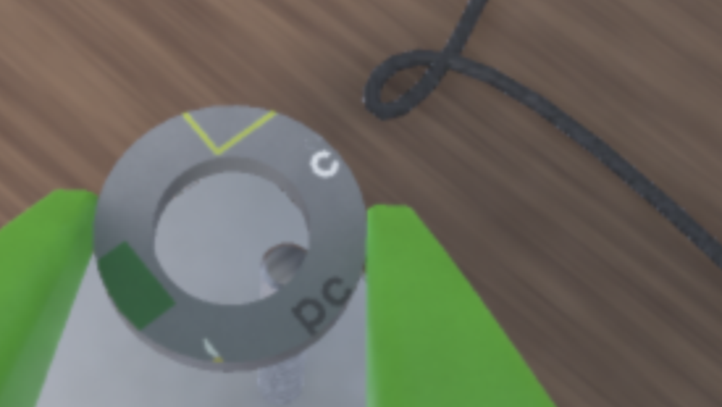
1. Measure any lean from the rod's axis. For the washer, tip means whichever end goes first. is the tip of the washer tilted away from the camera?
yes

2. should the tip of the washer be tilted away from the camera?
no

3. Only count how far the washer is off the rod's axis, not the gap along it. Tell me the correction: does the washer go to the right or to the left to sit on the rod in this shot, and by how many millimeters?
To the right, 7.0 millimeters
